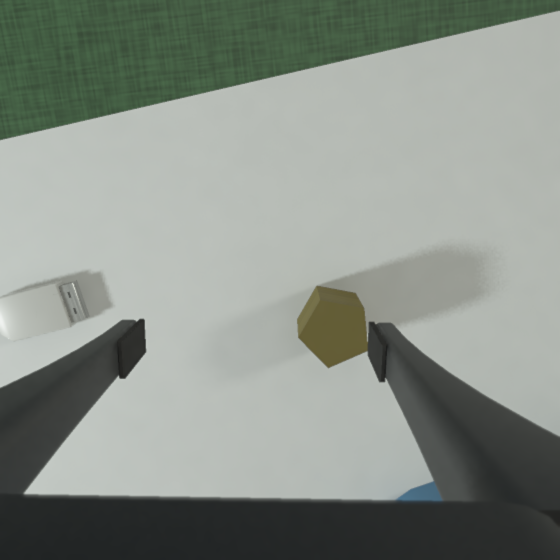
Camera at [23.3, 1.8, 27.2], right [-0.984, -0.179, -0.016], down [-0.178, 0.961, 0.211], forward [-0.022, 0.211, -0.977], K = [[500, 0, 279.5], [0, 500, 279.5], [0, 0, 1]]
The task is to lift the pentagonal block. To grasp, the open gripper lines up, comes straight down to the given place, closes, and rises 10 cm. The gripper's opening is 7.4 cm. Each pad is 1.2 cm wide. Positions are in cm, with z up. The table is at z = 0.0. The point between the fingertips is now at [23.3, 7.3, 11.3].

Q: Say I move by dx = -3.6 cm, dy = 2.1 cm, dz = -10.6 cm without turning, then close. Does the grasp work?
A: Yes.

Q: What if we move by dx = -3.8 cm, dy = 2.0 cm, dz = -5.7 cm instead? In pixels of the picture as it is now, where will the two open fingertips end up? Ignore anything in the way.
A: [257, 351] and [420, 353]

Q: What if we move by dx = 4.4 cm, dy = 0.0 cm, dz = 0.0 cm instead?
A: [14, 312] and [237, 314]
